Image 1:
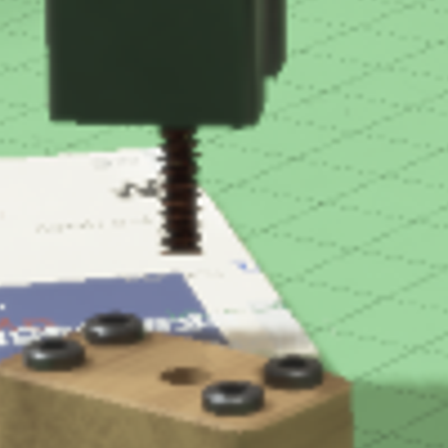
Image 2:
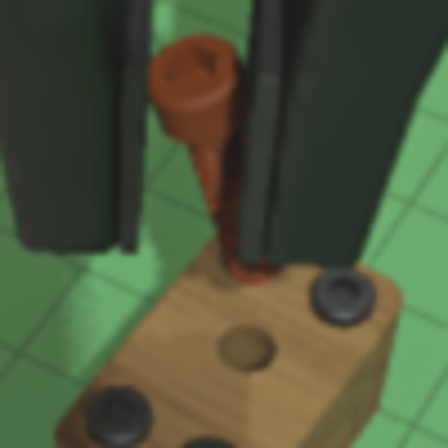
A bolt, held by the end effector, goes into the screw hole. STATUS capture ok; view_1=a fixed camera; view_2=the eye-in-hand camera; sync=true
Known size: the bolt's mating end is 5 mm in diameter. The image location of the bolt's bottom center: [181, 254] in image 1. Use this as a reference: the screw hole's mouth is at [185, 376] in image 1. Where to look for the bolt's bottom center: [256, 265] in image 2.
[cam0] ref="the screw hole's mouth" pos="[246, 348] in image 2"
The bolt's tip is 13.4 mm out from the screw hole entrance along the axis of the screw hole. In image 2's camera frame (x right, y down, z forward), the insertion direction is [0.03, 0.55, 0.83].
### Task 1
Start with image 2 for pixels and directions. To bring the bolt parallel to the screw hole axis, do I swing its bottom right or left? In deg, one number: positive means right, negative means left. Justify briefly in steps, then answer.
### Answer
Bottom at [256, 265]
20 mm back along its center line: [209, 124]
If it were straight, that would be at [273, 113]
The difference has a component of 62.3 px left
At about 12.43 px/mm, that's 62.3 / 12.43 = 5.0 mm
Its top leans asin(5.0 / 20) = 14° that way, so its bottom points right
So: -14

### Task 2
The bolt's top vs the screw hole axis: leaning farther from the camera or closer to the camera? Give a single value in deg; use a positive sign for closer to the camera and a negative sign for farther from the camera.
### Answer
3
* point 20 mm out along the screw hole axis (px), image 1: [183, 193]
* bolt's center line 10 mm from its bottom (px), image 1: [179, 158]
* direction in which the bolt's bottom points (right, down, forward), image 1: [0.01, 1.00, 0.05]
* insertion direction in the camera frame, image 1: [-0.03, 0.95, 0.30]
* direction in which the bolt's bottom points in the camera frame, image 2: [0.29, 0.51, 0.81]
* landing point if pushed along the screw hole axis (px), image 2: [246, 351]
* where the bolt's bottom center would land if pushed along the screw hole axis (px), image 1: [182, 376]
